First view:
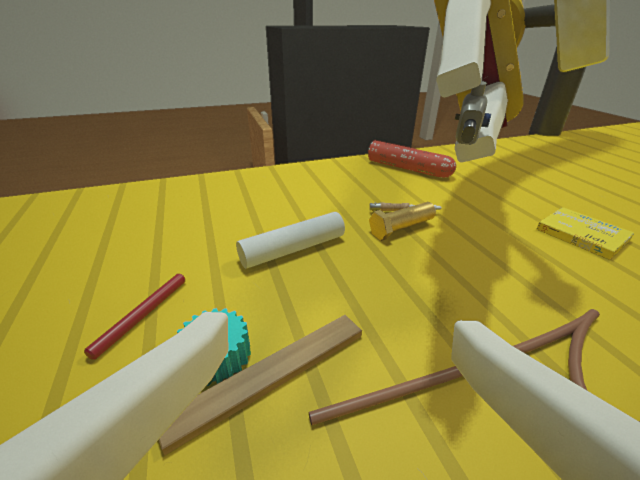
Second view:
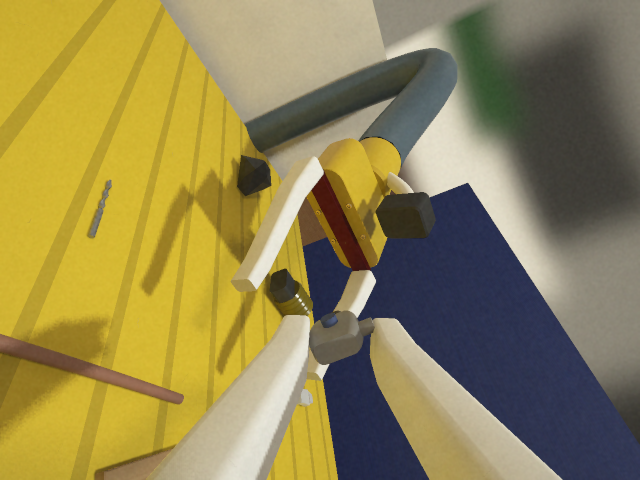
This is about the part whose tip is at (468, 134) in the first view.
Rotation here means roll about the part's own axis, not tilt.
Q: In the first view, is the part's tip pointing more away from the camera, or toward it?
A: Toward
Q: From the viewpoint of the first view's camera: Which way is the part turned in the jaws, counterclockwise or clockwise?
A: Clockwise
